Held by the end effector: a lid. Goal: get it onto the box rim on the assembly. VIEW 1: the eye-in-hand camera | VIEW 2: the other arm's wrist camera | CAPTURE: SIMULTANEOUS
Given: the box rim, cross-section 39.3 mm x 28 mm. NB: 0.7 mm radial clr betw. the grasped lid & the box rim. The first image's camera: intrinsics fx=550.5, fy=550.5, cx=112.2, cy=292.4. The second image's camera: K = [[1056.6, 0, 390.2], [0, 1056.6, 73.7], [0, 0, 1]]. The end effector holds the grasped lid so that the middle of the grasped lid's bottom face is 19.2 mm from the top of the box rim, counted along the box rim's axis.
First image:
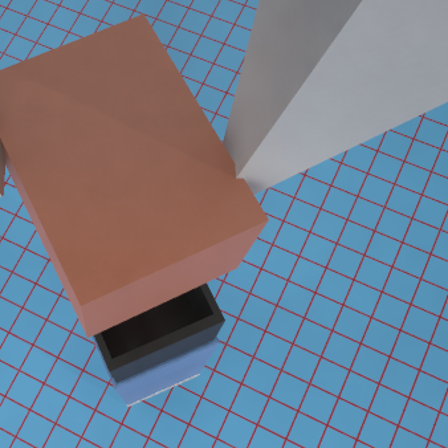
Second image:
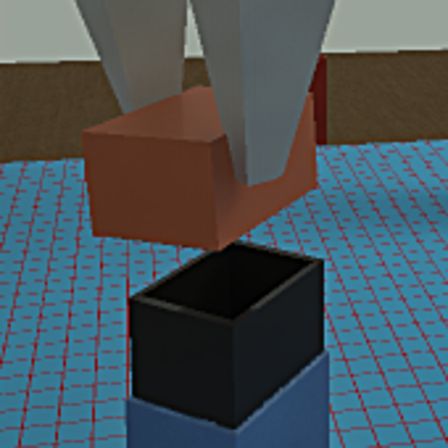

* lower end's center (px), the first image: [114, 209]
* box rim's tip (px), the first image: [131, 268]
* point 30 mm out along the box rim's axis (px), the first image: [124, 217]
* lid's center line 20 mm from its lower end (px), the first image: [114, 156]
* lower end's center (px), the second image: [211, 210]
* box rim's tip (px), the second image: [230, 277]
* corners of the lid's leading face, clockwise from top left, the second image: [92, 235], [205, 176], [318, 186], [219, 252]
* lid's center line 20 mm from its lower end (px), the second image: [204, 123]
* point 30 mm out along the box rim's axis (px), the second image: [229, 156]
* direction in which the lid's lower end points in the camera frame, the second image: [0.05, 0.98, 0.21]
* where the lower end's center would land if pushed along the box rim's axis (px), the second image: [212, 289]
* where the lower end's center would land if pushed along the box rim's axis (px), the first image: [120, 242]
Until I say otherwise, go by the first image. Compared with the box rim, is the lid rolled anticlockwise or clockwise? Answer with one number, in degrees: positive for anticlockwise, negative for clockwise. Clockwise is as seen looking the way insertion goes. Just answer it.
2.3
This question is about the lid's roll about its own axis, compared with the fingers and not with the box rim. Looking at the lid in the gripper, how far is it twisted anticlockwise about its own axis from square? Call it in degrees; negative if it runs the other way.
25.6
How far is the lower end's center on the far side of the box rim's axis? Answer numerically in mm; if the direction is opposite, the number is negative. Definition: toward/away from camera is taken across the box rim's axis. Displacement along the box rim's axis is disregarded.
6.7
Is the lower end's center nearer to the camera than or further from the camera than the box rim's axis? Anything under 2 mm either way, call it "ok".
further
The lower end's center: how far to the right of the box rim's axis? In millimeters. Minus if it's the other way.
-1.6
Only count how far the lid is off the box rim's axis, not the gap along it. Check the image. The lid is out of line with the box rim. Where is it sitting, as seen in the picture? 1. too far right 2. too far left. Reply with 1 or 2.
2
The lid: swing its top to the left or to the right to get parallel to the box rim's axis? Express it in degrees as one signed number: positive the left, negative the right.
4.5
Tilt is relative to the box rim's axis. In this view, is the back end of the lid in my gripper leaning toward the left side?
No
